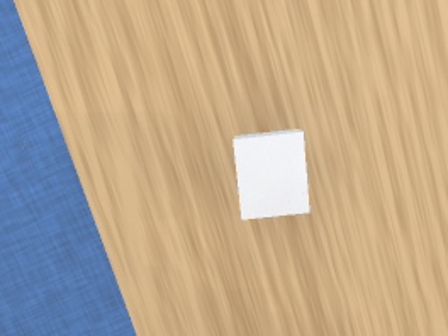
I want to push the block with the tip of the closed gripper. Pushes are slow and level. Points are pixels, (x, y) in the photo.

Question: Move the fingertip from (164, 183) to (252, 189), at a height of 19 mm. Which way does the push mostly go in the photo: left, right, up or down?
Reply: right

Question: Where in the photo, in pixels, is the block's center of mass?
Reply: (271, 172)

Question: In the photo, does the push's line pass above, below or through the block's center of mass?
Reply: Below it

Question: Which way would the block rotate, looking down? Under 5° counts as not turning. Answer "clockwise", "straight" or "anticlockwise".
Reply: anticlockwise
